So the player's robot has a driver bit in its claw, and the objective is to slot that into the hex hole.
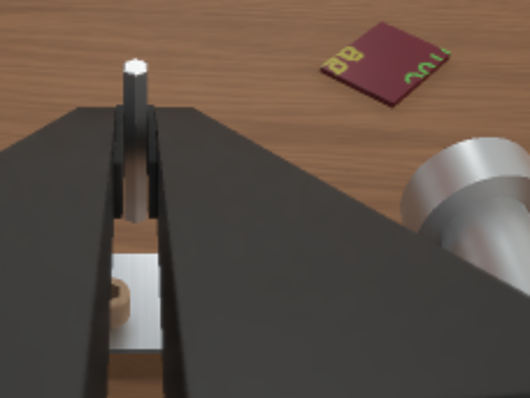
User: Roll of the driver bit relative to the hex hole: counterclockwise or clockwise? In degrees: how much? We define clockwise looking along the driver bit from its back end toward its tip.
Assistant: Hard to tell from this view: somewhere between 28° clockwise and 5° counterclockwise. I'd look again from closer, or from another side.
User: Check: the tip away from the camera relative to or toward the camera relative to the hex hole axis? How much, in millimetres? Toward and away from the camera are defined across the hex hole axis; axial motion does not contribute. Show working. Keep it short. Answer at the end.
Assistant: Tip at [135, 216], hex hole at [108, 291]
Gap along the axis ≈ 18.7 mm
Pushed straight in, it lands at [135, 287]
Its miss has a component of 4.2 px away from the camera
Scale that way ≈ 3.93 px/mm
Offset = 4.2 / 3.93 = 1.1 mm
Final answer: 1.1 mm away
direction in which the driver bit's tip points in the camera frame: [0.00, 0.86, 0.51]
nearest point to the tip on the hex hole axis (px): [106, 221]
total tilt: 0°
